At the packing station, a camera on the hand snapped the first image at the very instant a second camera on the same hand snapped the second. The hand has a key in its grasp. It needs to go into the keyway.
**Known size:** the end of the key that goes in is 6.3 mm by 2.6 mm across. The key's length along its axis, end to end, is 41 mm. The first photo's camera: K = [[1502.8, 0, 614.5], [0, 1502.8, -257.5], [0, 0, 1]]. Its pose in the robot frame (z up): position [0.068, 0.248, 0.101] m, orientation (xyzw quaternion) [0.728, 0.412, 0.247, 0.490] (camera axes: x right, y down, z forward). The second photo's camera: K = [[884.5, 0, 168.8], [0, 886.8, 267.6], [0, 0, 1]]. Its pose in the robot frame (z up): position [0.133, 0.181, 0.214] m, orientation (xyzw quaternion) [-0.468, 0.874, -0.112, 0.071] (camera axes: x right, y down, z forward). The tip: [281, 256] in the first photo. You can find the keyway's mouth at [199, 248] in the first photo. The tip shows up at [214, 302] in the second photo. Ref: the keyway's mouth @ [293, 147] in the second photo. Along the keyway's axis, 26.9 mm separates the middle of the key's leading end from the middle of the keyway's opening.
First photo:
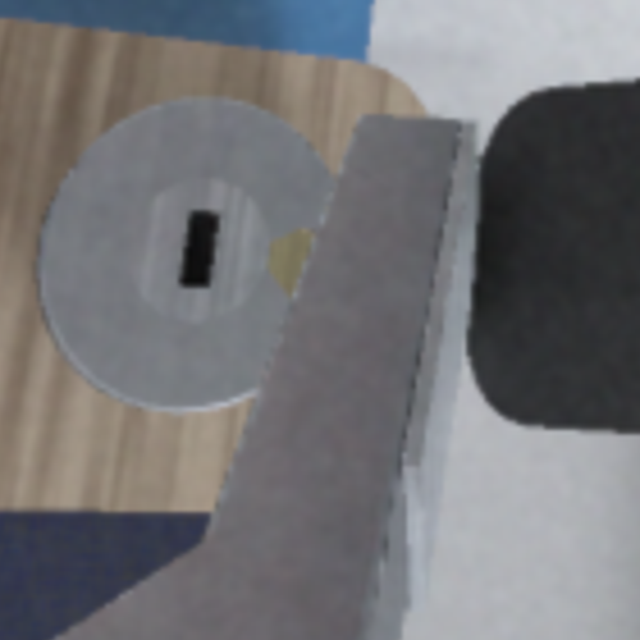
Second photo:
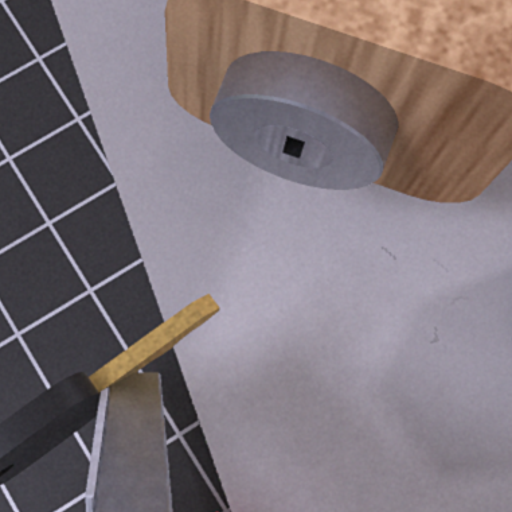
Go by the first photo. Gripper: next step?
Swing the key's tail end 32° to the left, pivoting on its tip. Move the key 2.5 mm to the left and 2.2 mm toward the top of the picture. Then slide it straight in.
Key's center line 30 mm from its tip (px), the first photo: [605, 251]
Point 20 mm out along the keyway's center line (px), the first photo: [236, 232]
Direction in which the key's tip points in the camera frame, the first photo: [-0.81, 0.20, 0.55]
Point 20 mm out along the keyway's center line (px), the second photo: [247, 267]
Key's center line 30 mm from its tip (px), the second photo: [37, 430]
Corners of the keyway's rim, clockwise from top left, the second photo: [286, 135], [305, 141], [299, 158], [282, 152]
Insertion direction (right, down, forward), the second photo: [0.37, -0.90, 0.24]
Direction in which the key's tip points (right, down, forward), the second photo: [0.81, -0.58, 0.14]
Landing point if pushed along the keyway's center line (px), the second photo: [278, 135]
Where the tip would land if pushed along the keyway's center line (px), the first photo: [225, 274]
